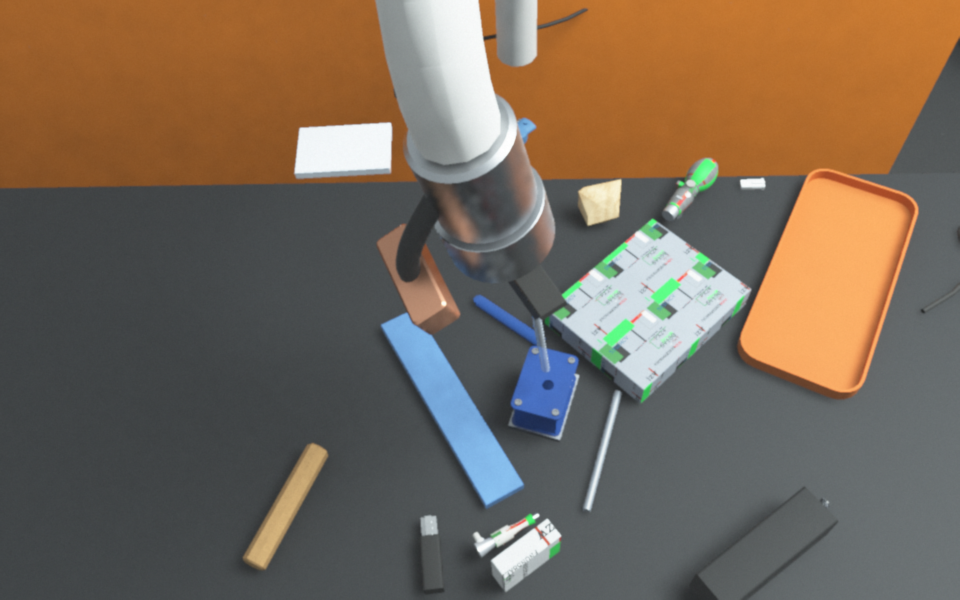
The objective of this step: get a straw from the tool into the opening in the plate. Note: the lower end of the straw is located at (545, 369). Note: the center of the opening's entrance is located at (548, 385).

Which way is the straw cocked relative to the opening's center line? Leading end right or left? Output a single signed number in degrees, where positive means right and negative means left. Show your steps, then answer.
Leading end at (545, 369)
50 mm back along its center line: (538, 329)
If it were straight, that would be at (547, 335)
The difference has a component of 8.9 px left
At about 1.38 px/mm, that's 8.9 / 1.38 = 6.4 mm
Its upper end leans asin(6.4 / 50) = 7° that way, so its leading end points right
Answer: +7
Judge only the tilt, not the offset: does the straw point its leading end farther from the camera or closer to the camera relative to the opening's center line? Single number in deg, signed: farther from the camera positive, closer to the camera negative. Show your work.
If it were straight, the straw would be seen about 29° from end-on
It's seen about 36° from end-on
Its upper end leans 36 - 29 = 7° farther from the camera, so its leading end points closer to the camera
Answer: -7
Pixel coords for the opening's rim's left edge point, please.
(542, 384)
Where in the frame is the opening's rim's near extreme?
(547, 390)
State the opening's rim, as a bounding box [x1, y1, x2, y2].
[542, 379, 553, 390]
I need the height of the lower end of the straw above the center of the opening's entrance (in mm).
27.3 mm
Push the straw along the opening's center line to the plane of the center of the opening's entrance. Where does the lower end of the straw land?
(544, 385)
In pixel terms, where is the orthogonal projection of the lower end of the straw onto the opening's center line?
(548, 368)
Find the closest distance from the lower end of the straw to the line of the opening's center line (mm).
2.6 mm
